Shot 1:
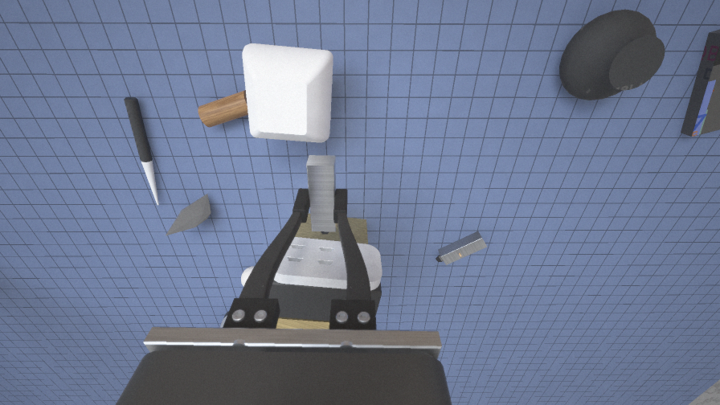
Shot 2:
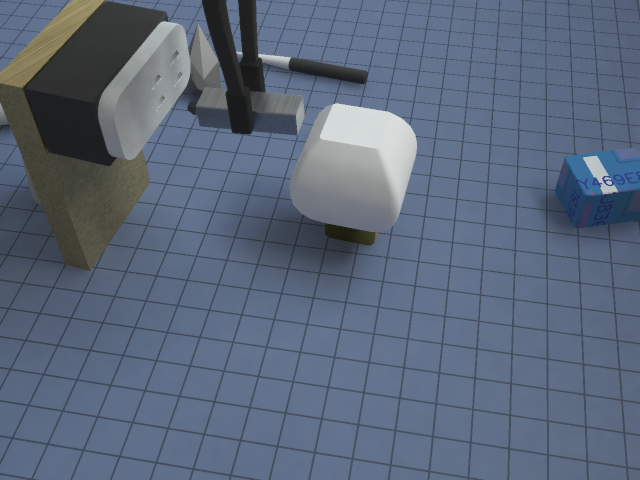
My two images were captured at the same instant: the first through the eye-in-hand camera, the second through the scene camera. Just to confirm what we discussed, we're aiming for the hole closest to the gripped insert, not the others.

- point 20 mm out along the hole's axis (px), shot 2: (199, 110)
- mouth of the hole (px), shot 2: (160, 102)
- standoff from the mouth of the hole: 14 mm
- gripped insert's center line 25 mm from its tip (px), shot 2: (239, 110)
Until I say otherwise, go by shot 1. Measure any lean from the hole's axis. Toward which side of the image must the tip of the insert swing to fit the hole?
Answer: Left
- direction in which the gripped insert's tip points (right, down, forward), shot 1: [-0.02, 0.82, 0.57]
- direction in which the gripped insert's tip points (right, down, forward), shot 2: [-0.98, -0.11, 0.16]
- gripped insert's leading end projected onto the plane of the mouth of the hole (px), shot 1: (323, 248)
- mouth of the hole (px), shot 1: (326, 249)
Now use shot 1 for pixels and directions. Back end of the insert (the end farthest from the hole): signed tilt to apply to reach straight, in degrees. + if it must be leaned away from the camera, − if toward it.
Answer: 2°
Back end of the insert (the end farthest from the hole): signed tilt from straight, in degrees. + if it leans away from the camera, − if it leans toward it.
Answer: -2°
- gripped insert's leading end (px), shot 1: (324, 233)
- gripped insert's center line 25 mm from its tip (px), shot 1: (323, 202)
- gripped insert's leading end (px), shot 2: (188, 105)
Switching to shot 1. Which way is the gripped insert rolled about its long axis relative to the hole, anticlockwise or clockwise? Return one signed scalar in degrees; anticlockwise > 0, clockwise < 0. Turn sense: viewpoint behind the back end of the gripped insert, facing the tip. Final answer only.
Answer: -1
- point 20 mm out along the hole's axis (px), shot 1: (328, 226)
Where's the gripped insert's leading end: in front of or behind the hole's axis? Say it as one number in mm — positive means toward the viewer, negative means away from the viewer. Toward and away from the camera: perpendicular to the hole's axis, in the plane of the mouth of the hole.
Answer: 0
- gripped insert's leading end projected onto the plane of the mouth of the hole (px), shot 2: (162, 100)
